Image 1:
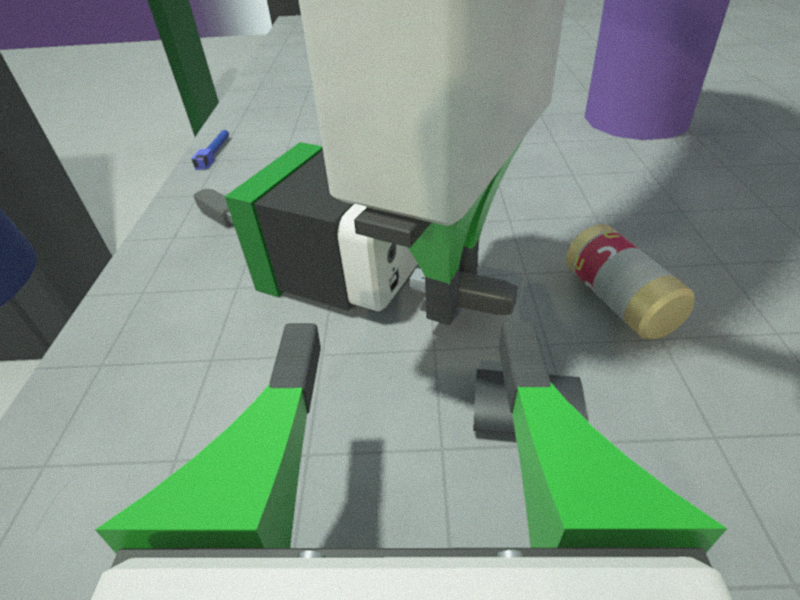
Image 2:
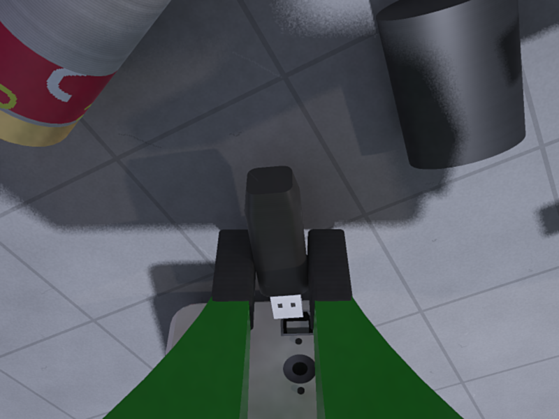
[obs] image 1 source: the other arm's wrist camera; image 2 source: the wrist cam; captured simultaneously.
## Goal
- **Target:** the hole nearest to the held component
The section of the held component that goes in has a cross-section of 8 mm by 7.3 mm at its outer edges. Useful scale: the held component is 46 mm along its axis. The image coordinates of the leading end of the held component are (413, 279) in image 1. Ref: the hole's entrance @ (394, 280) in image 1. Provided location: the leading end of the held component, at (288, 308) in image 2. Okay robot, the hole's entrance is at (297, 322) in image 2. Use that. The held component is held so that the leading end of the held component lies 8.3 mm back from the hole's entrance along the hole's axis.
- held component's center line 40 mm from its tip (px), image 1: (500, 297)
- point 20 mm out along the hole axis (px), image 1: (434, 291)
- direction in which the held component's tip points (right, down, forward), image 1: [-0.93, -0.20, 0.30]
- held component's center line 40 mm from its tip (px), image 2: (272, 200)
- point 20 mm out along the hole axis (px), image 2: (297, 276)
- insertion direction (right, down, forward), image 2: [0.03, 0.76, 0.65]
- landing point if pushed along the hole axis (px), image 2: (288, 326)
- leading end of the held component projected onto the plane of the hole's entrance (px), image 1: (396, 275)
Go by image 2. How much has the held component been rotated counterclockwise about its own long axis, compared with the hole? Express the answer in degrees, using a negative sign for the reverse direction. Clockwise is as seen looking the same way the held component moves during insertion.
-1
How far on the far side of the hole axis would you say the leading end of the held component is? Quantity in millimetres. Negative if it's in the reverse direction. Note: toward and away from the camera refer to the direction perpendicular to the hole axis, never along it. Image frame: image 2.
-1.3
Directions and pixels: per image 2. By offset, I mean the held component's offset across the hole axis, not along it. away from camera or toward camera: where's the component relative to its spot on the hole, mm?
toward camera, 1.3 mm
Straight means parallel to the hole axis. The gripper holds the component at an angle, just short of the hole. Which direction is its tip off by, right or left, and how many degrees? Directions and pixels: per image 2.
Right, 5 degrees
